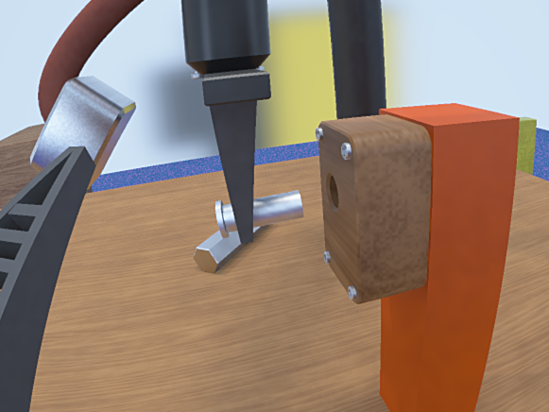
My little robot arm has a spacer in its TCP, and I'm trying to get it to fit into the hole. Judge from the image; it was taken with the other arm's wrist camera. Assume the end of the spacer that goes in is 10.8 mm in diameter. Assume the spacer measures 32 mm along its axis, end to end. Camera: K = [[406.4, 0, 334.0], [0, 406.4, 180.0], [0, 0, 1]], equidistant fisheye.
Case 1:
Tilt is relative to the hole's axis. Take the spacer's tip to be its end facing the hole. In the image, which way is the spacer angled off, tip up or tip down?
Tip up
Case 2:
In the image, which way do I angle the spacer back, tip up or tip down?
Tip down
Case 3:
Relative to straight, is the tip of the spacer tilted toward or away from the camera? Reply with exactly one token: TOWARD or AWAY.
TOWARD
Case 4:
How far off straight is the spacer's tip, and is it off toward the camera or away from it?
8°, toward the camera
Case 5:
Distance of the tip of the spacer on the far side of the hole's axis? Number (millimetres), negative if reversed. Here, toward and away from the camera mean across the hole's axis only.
1
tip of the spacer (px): (300, 203)
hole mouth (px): (332, 192)
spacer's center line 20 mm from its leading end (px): (250, 214)
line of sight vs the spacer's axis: 86°
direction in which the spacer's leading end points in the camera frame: [0.97, -0.19, 0.16]
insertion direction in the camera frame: [0.95, -0.15, 0.29]
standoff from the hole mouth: 13 mm
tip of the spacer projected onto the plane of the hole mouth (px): (332, 198)
